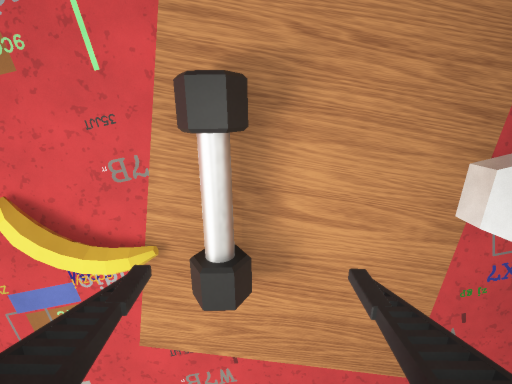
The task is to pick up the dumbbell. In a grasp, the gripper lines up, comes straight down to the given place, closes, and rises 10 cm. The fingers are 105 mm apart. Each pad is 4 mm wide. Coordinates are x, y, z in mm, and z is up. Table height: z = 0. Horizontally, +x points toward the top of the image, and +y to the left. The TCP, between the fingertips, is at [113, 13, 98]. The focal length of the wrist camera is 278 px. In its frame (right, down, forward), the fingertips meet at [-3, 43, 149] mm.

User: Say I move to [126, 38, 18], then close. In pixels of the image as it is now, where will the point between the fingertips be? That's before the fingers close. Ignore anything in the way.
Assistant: [219, 202]

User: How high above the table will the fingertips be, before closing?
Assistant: 18 mm

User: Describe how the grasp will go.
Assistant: It's held firmly, and lifts cleanly.

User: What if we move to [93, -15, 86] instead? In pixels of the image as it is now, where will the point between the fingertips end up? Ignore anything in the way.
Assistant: [297, 290]

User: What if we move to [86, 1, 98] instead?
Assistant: [272, 313]

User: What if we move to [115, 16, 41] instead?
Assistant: [247, 227]

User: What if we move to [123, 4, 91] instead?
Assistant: [266, 247]

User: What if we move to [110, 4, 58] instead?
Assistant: [263, 243]

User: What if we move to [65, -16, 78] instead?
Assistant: [295, 320]

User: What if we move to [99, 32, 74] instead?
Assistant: [221, 271]
